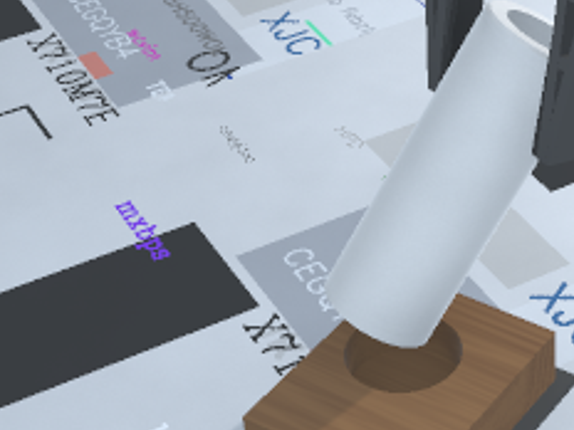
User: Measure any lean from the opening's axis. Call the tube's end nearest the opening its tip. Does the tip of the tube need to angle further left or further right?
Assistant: Further right

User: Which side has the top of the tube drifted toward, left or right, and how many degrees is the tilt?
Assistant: Right, 31.7°

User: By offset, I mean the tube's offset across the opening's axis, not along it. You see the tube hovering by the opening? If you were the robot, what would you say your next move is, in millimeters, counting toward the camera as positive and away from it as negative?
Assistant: +7.0 mm

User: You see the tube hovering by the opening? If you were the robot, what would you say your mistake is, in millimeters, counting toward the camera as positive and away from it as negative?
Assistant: -7.0 mm

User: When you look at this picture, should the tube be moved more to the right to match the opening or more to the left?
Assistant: right

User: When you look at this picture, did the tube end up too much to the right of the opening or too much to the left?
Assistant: left

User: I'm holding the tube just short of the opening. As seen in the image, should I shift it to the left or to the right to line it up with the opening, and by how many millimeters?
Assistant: To the right, 6.3 mm

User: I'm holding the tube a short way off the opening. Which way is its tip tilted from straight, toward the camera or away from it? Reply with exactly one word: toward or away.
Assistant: toward

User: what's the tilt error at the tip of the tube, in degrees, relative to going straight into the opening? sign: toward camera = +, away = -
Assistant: +10.3°

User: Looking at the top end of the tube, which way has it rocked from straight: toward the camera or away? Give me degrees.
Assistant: Away from the camera, 10.3°
